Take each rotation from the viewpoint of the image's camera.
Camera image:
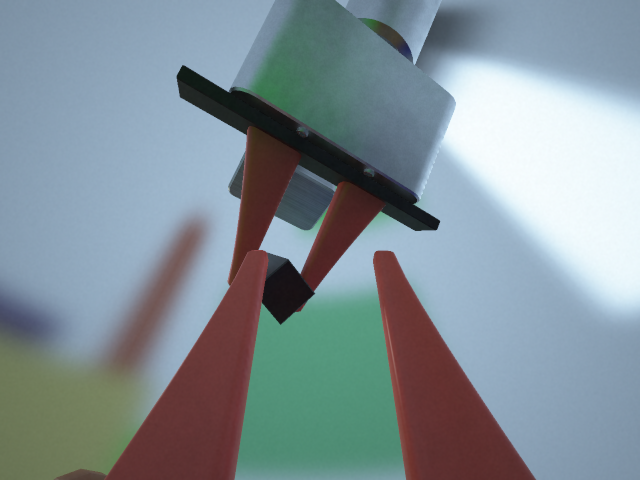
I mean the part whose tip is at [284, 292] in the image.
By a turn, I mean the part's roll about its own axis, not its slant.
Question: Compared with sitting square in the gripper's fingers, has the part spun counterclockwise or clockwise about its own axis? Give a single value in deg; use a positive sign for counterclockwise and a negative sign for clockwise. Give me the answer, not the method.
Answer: -27.2
